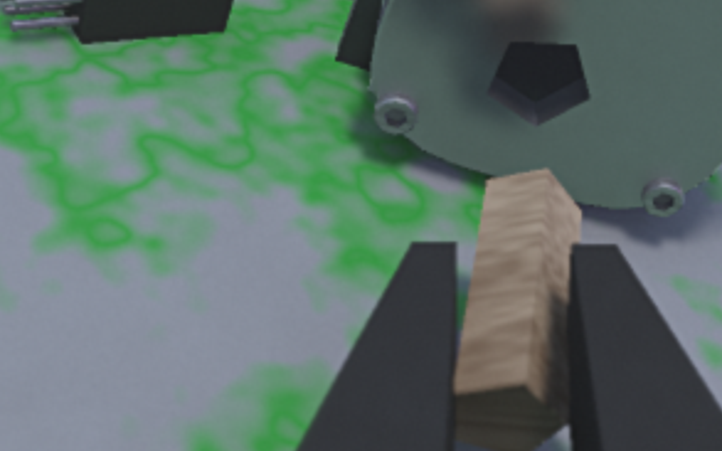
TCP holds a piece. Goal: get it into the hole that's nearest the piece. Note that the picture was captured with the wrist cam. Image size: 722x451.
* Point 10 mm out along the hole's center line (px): (542, 129)
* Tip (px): (529, 205)
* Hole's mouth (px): (540, 81)
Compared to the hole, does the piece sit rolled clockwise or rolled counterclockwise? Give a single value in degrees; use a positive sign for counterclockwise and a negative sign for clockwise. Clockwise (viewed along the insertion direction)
+20
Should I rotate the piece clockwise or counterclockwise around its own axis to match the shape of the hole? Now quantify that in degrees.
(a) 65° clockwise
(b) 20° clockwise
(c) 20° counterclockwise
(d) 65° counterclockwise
b
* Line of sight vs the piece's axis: 38°
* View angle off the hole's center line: 32°
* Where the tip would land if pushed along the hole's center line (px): (526, 108)
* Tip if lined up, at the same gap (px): (545, 177)
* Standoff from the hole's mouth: 19 mm
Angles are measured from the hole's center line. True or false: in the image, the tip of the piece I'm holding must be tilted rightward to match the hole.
False
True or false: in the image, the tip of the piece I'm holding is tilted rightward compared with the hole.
True
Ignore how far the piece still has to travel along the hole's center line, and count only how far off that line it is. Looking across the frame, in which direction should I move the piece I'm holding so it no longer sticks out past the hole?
To the right.
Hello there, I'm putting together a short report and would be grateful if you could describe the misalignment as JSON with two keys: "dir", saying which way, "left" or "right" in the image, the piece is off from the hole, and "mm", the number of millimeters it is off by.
{"dir": "left", "mm": 2}
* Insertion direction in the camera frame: [-0.02, -0.69, 0.73]
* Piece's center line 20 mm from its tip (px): (514, 336)
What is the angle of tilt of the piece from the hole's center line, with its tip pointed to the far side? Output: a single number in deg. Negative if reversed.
0
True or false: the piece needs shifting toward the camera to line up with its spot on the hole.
True
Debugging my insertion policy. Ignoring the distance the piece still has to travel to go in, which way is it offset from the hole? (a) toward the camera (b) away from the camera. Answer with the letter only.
b
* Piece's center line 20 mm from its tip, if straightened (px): (533, 336)
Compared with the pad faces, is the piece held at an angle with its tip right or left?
Right
